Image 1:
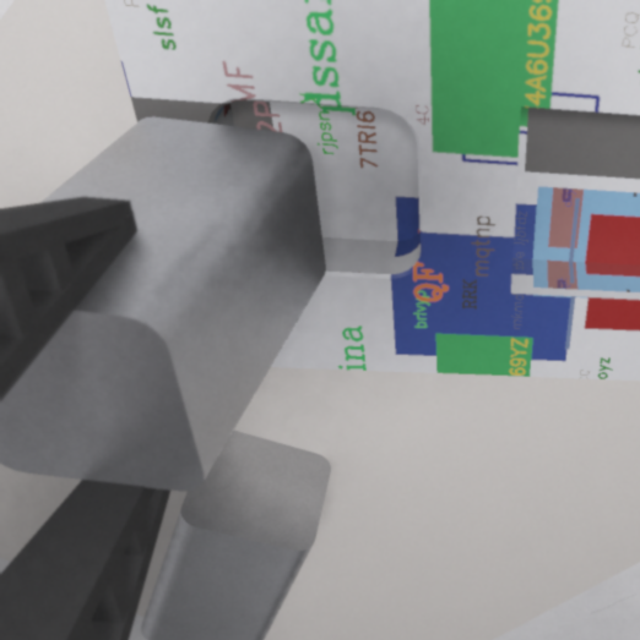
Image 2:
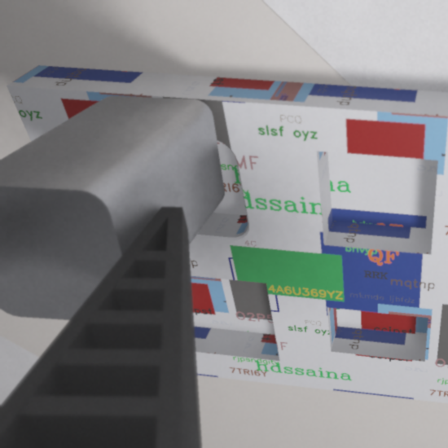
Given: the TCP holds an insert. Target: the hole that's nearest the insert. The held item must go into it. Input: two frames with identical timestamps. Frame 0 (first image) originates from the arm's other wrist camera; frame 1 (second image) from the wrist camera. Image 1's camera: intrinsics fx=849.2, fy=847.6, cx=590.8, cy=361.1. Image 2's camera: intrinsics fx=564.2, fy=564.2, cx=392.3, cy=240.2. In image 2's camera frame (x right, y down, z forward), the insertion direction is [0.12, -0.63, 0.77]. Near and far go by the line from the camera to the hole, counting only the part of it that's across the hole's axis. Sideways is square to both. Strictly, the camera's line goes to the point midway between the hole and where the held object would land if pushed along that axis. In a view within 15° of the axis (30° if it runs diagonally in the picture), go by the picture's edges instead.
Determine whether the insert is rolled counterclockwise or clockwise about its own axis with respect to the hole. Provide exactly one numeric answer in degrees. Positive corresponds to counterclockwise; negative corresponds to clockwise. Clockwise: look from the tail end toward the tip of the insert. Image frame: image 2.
1
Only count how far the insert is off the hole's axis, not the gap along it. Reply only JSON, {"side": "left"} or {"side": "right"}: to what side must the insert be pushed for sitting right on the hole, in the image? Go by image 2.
{"side": "right"}
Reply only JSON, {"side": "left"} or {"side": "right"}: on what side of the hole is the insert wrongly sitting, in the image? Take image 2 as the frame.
{"side": "left"}
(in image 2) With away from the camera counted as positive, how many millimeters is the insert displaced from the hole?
-11.1 mm
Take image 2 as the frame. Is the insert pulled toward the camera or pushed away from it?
pulled
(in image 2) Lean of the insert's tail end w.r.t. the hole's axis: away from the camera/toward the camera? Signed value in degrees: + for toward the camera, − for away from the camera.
7
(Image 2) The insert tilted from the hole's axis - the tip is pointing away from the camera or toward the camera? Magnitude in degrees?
away, 7 deg
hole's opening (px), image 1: [322, 195]
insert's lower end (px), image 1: [234, 205]
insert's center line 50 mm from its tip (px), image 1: [95, 372]
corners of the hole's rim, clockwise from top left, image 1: [204, 98], [415, 113], [421, 277], [239, 268]
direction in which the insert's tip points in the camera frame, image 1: [0.07, -0.62, 0.78]
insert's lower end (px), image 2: [164, 152]
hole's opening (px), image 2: [184, 189]
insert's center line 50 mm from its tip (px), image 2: [65, 242]
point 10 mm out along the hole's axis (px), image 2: [170, 208]
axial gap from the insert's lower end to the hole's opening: 4.0 mm
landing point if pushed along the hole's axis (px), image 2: [170, 145]
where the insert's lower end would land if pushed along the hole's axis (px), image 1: [240, 194]
